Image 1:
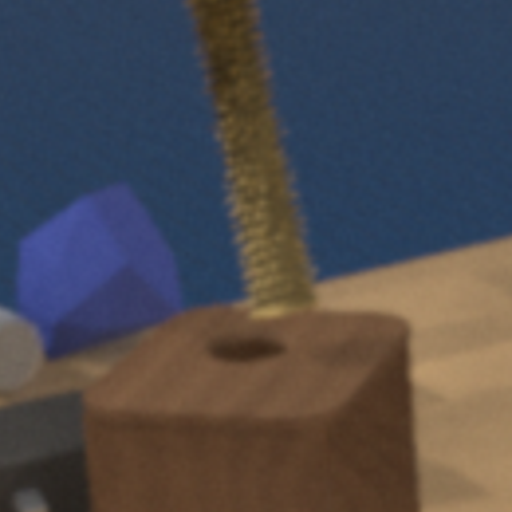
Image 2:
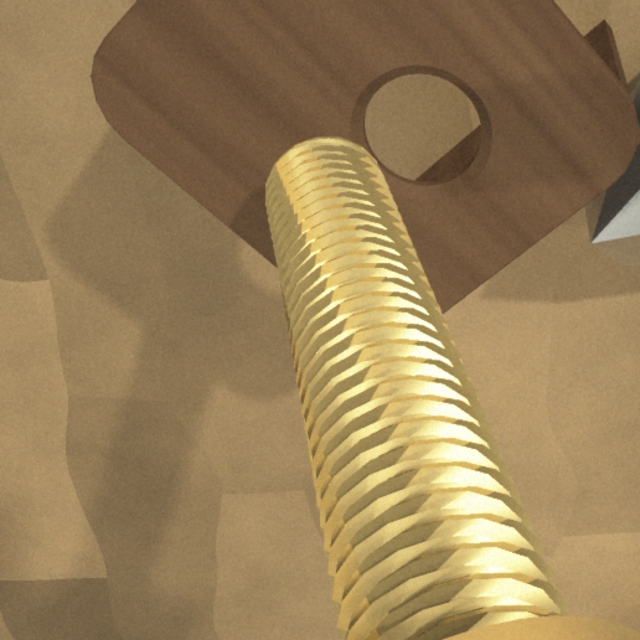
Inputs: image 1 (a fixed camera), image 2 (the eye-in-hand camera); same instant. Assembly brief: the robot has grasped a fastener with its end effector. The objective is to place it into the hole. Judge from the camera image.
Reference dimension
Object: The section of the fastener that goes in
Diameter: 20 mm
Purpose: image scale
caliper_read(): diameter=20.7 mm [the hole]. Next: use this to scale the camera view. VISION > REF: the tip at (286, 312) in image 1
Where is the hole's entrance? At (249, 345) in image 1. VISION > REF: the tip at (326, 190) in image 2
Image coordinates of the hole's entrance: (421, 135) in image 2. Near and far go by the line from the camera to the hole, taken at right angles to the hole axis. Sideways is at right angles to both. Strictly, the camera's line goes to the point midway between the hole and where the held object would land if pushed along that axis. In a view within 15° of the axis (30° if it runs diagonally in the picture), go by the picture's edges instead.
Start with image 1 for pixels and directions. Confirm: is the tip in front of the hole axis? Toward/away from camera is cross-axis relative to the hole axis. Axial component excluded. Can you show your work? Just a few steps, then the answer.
Image 1: tip at (286, 312), hole at (249, 345)
Image 2: tip at (326, 190), hole at (421, 135)
Let g be the gap along the axis, d the offset away from image 1's camera, and s the offset to the right in image 1
s ≈ 10.5 mm
In image 1 it looks 7.8 mm out along the axis: 0.94 g + 0.35 d = 7.8
In image 2 it looks -13.1 mm across the axis (right is positive): 0.98 d - 0.18 s = -13.1
Solving: g = 12.6 mm, d = -11.4 mm
Final answer: yes
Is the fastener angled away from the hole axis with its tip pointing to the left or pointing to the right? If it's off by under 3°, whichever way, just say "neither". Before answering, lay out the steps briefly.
Tip at (286, 312)
50 mm back along its center line: (248, 129)
If it were straight, that would be at (272, 132)
The difference has a component of 23.5 px to the left
At about 3.85 px/mm, that's 23.5 / 3.85 = 6.1 mm
Its back end leans asin(6.1 / 50) = 7° that way, so its tip points to the right
Final answer: right
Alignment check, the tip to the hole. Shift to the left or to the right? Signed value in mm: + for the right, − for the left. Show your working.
Tip at (286, 312), hole at (249, 345)
Gap along the axis ≈ 12.7 mm
Pushed straight in, it lands at (290, 356)
Its miss has a component of 39.7 px to the right
Scale that way ≈ 3.77 px/mm
Offset = 39.7 / 3.77 = 10.5 mm
Final answer: -10.5
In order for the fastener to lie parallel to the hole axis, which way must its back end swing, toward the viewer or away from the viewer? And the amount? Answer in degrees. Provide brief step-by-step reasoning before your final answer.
If it were straight, the fastener would be seen about 70° from end-on
It's seen about 86° from end-on
Its back end leans 86 - 70 = 16° away from the viewer, so its tip points toward the viewer
Final answer: 16° toward
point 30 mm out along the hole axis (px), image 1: (240, 241)
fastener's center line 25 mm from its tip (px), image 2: (347, 264)
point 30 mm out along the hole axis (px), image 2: (403, 215)
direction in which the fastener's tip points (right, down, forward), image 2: [-0.30, -0.55, 0.78]
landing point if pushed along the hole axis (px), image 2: (338, 159)
